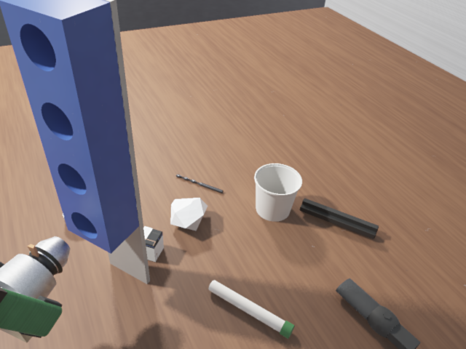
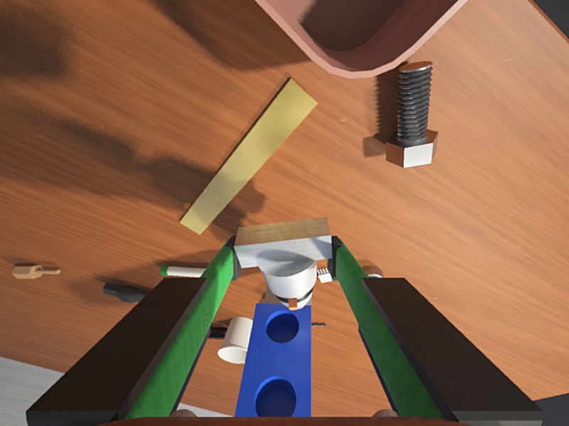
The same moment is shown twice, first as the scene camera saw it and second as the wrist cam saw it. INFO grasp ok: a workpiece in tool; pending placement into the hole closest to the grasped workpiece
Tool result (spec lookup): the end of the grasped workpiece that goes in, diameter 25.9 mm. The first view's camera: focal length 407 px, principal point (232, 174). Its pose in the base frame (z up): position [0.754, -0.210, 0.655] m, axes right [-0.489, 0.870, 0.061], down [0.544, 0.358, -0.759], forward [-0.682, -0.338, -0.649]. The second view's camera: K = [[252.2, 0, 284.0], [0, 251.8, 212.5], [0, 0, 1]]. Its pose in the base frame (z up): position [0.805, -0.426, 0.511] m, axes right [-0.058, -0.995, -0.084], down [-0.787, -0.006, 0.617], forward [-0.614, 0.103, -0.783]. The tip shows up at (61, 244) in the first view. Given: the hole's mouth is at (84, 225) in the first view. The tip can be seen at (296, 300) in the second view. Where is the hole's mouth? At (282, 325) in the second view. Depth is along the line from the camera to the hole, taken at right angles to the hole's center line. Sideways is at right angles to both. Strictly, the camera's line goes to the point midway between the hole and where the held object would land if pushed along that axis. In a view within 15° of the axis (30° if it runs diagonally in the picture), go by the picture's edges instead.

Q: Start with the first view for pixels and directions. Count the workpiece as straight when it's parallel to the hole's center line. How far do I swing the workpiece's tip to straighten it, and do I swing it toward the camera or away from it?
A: 1.8°, toward the camera

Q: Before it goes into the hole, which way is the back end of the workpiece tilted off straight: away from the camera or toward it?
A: The back end is tilted 1.8° toward the camera.

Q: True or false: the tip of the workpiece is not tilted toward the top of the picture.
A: False

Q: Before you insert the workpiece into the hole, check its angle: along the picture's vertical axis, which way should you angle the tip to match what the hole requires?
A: Down

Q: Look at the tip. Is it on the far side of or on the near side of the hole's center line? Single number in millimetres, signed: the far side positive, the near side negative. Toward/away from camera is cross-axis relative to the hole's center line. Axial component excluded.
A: +17

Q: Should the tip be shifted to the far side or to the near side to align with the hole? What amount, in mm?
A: 17 mm to the near side
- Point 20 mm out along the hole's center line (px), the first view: (64, 242)
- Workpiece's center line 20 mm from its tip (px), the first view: (43, 263)
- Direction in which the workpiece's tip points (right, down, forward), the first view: [0.40, -0.61, 0.69]
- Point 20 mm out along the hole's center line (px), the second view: (280, 311)
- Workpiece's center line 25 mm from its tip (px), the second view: (291, 278)
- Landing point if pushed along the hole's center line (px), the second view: (296, 311)
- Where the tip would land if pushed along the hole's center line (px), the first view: (76, 230)

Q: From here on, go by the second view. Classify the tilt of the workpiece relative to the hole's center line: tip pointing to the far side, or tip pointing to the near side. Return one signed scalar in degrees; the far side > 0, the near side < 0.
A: -3.2

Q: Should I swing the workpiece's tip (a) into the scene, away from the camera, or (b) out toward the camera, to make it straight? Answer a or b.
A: a
